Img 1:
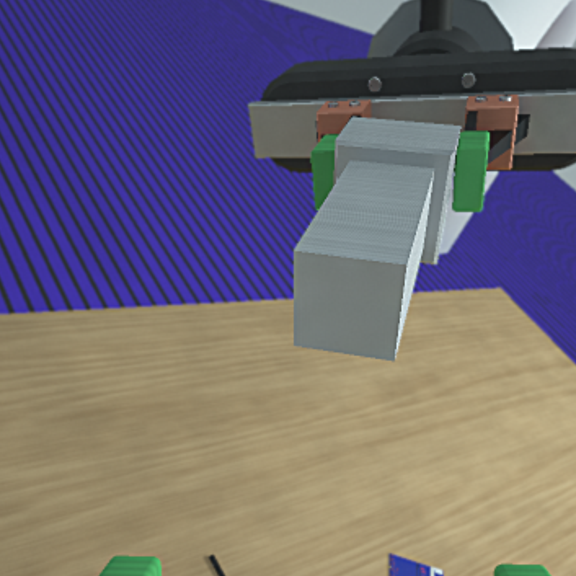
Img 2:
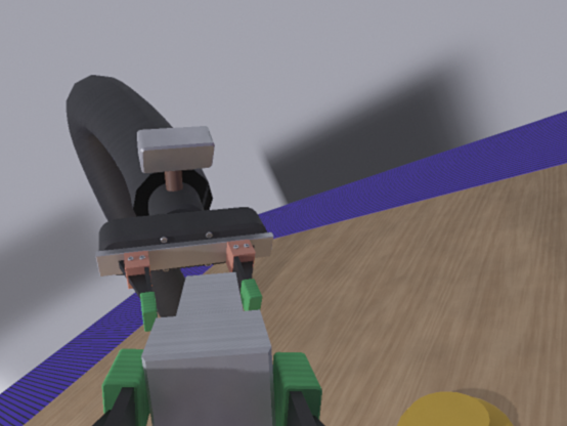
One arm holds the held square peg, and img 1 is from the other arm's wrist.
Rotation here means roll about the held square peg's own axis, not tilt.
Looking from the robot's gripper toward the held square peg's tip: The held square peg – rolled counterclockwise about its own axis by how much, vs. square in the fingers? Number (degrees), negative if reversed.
+6
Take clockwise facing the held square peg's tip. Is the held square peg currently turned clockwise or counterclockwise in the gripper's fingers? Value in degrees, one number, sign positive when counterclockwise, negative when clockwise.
-6
